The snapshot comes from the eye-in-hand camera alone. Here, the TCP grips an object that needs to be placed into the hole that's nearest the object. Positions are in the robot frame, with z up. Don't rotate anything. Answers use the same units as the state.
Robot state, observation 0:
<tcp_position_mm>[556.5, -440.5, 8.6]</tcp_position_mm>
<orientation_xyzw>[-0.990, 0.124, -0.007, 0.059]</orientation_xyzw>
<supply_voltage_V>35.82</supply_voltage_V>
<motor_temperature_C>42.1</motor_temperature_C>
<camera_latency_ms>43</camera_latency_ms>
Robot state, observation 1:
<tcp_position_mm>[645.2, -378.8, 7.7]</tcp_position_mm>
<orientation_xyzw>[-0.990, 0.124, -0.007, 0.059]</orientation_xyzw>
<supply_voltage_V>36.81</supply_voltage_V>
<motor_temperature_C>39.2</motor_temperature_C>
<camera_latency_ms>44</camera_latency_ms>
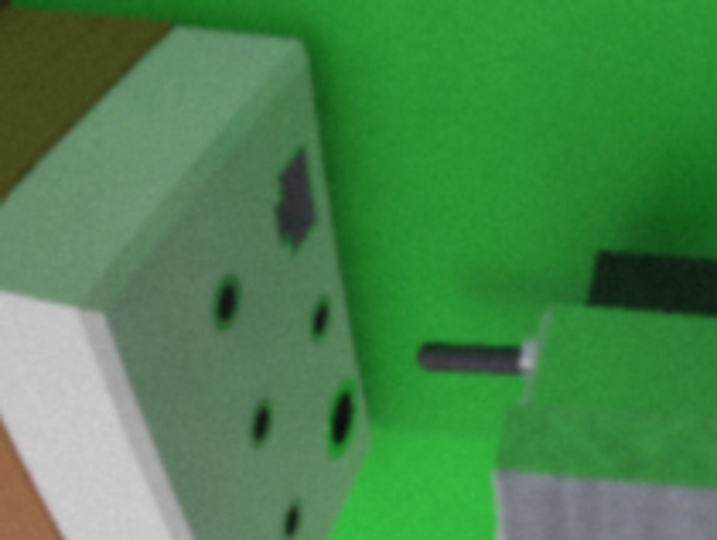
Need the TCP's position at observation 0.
[556.5, -440.5, 8.6]
